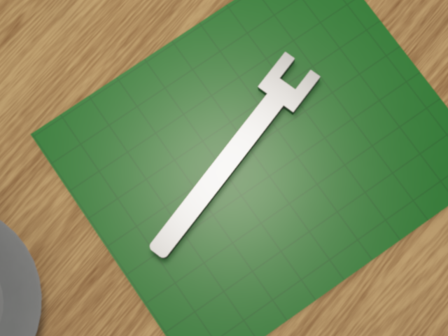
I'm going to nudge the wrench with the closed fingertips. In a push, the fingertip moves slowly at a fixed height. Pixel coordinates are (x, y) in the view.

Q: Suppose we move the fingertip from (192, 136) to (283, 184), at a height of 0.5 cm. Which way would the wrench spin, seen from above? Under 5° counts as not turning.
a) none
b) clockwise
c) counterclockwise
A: c
